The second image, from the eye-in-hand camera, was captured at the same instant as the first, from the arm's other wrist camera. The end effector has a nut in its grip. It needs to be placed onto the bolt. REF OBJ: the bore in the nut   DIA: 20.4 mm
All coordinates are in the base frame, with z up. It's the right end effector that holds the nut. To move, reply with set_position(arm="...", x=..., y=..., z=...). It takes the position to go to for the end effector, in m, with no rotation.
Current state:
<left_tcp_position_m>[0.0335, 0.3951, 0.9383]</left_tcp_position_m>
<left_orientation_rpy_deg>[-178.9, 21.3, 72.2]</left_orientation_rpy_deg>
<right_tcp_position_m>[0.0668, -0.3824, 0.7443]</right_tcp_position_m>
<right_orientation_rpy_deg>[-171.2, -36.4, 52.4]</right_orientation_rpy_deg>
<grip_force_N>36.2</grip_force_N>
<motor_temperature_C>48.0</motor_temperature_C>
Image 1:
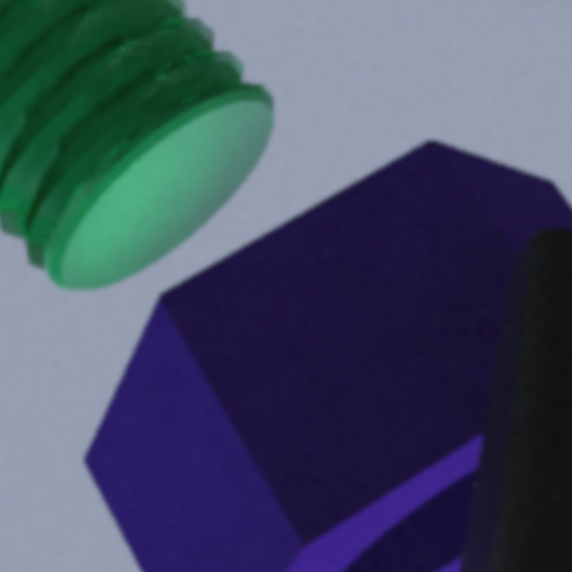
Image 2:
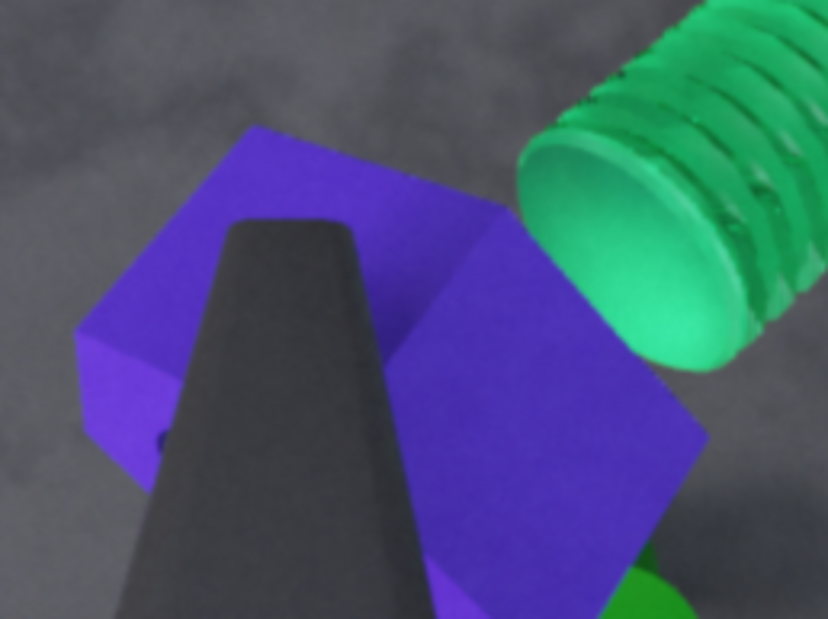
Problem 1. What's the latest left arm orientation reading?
[-178.9, 21.3, 72.2]
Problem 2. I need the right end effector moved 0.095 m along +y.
set_position(arm="right", x=0.0668, y=-0.2874, z=0.7443)
